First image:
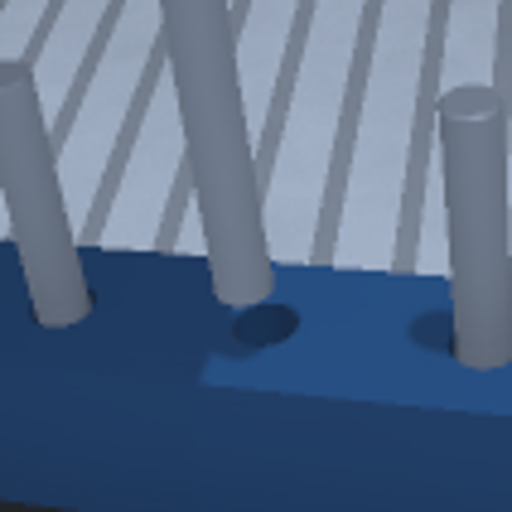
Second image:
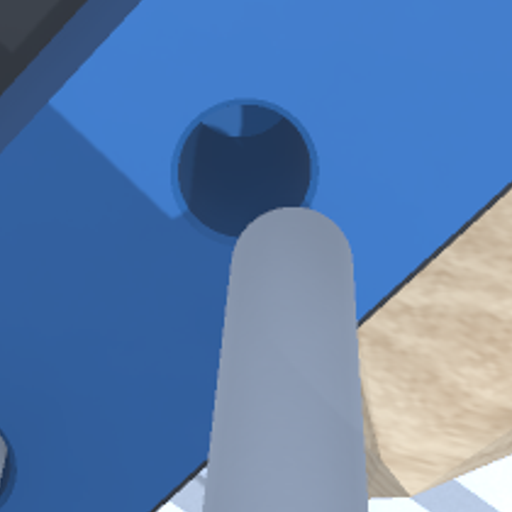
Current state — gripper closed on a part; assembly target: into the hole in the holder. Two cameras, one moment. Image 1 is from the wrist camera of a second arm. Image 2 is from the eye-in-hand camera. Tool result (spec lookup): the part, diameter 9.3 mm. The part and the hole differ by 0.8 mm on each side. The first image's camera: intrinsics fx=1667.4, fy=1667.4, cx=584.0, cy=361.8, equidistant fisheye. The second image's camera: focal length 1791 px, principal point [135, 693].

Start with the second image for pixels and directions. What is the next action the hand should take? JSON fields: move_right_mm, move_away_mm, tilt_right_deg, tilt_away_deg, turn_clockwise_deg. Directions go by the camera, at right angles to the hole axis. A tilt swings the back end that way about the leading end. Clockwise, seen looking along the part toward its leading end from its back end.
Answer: {"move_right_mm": -3.2, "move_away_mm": -4.1, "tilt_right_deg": 2, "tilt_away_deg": 1, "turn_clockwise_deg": 0}

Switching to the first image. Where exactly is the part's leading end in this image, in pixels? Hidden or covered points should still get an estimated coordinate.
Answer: [245, 290]

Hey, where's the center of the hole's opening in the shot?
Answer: [265, 322]

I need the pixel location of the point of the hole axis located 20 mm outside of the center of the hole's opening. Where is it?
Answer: [248, 225]

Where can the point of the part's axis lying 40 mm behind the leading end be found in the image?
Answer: [205, 70]

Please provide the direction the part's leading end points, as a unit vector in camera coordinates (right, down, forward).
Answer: [0.03, 0.76, 0.65]

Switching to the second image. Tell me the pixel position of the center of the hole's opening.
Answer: [244, 174]

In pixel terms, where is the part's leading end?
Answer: [291, 264]

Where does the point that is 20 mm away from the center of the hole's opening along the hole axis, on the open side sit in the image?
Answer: [247, 253]

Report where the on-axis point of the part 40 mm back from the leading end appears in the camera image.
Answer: [286, 483]

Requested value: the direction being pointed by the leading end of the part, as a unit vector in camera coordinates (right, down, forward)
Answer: [0.08, -0.52, 0.85]

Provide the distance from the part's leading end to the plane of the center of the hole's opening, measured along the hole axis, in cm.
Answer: 1.11 cm

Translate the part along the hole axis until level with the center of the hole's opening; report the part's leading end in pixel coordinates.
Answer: [287, 220]

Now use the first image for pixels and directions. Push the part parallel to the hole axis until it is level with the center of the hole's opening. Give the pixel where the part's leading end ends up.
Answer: [255, 343]
